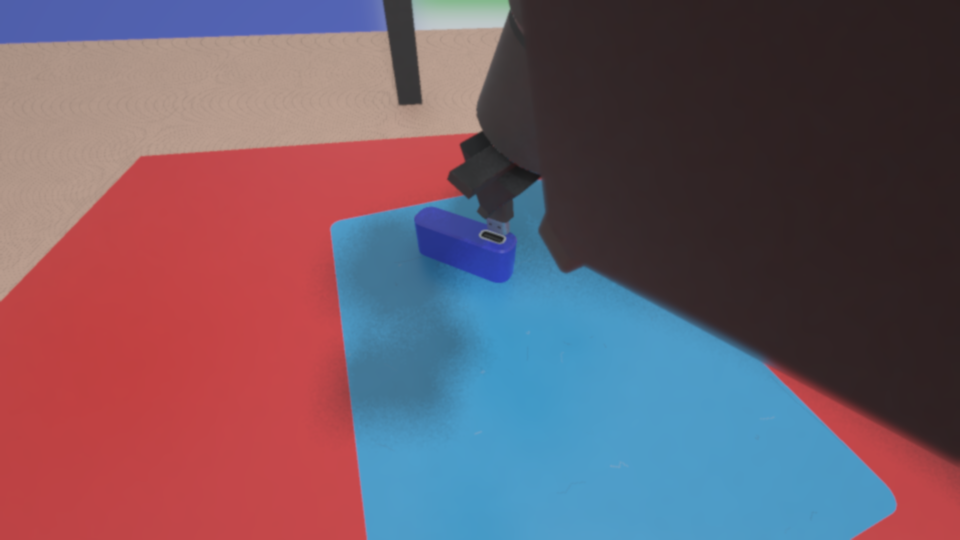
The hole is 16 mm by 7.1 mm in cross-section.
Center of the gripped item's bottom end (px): (498, 229)
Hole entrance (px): (492, 236)
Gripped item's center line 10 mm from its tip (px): (497, 217)
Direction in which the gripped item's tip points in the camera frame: [0.11, 0.73, 0.68]
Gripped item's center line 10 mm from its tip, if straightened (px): (499, 217)
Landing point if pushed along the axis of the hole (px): (497, 238)
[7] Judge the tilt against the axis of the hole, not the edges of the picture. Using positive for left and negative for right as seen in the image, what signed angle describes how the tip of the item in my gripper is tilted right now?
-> -6.8°
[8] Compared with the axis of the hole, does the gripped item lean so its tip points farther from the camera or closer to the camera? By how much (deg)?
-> 3.1° closer
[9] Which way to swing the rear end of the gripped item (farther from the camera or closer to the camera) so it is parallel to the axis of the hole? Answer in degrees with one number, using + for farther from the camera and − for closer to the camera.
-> -3.1
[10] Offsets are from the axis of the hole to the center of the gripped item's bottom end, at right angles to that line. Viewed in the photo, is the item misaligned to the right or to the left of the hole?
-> Right
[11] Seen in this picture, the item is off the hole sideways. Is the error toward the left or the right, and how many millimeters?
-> Toward the right, 3.7 mm
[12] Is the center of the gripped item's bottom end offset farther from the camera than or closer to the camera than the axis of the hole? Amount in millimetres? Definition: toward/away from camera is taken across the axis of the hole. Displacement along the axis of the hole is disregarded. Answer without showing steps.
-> 1.4 mm closer
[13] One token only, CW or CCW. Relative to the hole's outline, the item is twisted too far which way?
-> CW
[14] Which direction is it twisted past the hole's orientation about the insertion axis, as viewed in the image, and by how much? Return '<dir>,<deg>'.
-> clockwise,10.7
